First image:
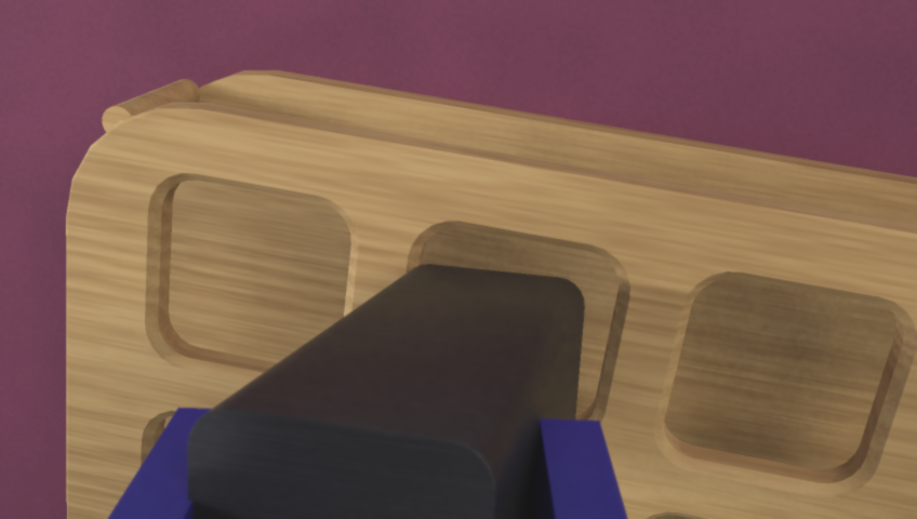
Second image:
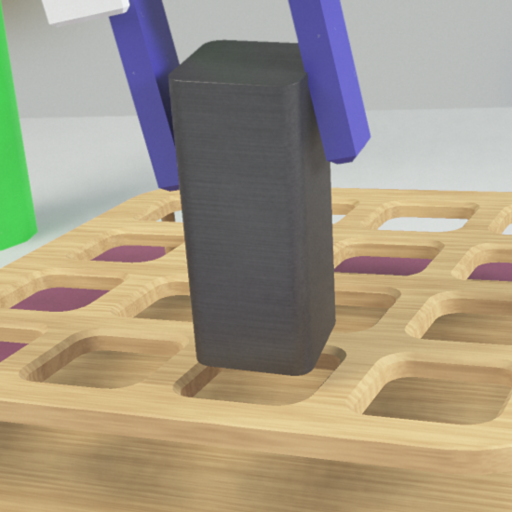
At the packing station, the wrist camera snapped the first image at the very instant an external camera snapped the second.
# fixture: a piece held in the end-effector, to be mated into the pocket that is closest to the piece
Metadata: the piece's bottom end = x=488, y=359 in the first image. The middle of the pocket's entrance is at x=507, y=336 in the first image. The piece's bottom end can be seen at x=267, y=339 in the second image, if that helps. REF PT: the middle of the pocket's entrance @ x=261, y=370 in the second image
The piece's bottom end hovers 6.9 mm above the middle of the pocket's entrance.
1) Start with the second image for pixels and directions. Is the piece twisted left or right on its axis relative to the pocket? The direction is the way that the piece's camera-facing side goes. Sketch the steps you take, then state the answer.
Across its tip, its midline runs from x=211, y=333 to x=325, y=345
Matched to the pocket, that would run from x=214, y=330 to x=323, y=349
So it's rolled about 6° right
Answer: right
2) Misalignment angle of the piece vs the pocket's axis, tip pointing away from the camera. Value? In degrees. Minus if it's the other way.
10
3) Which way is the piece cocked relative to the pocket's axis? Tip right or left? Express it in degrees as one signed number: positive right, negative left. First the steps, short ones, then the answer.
Tip at x=267, y=339
50 mm back along its center line: x=253, y=120
If it were straight, that would be at x=244, y=109
The difference has a component of 7.3 px right
At about 5.06 px/mm, that's 7.3 / 5.06 = 1.4 mm
Its back end leans asin(1.4 / 50) = 2° that way, so its tip points left
Answer: -2
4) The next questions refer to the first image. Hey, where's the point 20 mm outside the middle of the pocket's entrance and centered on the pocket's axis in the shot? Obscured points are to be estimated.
x=490, y=399
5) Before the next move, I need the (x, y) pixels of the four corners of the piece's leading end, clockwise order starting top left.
x=404, y=261, x=587, y=279, x=572, y=458, x=396, y=433
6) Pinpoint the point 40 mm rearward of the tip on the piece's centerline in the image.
x=408, y=469
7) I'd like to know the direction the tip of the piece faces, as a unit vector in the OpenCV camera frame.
[0.23, -0.18, 0.96]
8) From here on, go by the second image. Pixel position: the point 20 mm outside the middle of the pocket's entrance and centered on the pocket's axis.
x=252, y=283
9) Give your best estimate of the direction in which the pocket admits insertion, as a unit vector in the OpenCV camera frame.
[0.08, 0.94, 0.32]
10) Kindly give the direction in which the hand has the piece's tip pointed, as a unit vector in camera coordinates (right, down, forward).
[0.04, 0.88, 0.47]
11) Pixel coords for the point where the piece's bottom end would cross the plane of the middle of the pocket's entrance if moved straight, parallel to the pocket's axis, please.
x=270, y=369
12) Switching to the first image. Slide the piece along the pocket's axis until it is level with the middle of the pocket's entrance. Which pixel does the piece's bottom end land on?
x=494, y=339
